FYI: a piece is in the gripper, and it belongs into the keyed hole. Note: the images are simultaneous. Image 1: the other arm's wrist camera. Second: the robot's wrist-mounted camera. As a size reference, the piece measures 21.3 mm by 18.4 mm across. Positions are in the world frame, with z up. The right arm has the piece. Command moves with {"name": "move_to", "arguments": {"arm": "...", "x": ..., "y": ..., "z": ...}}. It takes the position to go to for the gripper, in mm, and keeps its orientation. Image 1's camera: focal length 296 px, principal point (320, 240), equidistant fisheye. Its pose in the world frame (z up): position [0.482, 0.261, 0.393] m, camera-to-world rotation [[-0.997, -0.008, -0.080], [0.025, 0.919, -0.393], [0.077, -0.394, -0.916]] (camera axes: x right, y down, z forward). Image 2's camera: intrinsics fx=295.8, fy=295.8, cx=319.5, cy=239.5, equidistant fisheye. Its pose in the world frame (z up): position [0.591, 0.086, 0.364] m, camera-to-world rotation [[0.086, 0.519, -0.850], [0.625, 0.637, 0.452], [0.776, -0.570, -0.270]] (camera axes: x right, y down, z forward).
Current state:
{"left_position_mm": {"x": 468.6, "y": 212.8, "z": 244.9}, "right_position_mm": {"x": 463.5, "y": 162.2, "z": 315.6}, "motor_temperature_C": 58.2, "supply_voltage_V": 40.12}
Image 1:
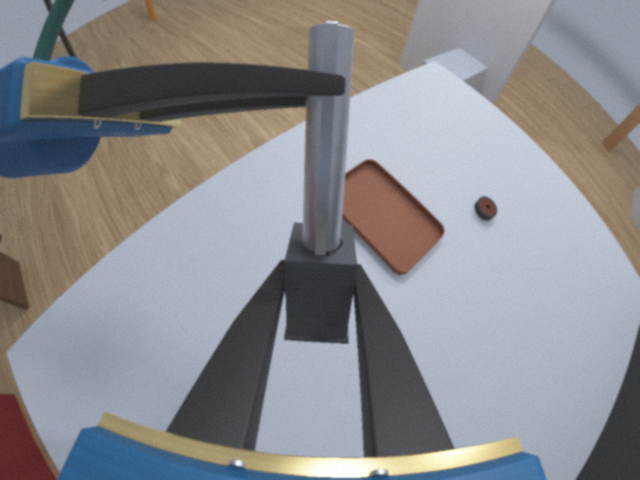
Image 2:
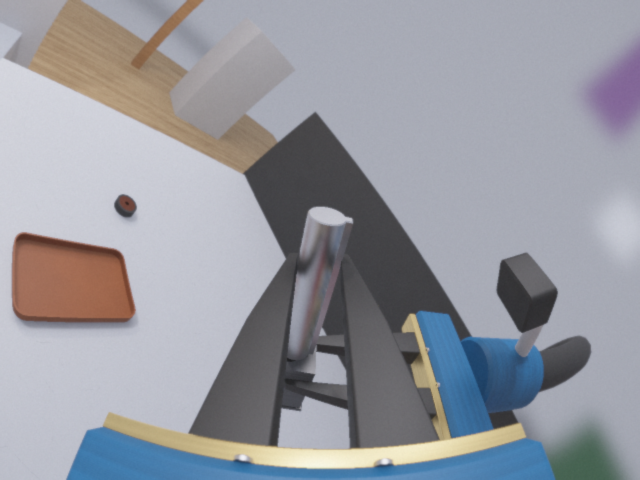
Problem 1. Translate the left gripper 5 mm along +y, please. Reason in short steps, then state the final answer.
Now at {"x": 468.6, "y": 212.8, "z": 244.9}
Move by {"x": 0.0, "y": 5.0, "z": 0.0}
x: 468.6 + 0.0 = 468.6
y: 212.8 + 5.0 = 217.8
z: 244.9 + 0.0 = 244.9
Final answer: {"name": "move_to", "arguments": {"arm": "left", "x": 468.6, "y": 217.8, "z": 244.9}}

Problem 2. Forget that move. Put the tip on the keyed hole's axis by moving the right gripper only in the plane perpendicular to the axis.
{"name": "move_to", "arguments": {"arm": "right", "x": 462.5, "y": 158.4, "z": 312.7}}

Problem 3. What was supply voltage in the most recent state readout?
40.12 V
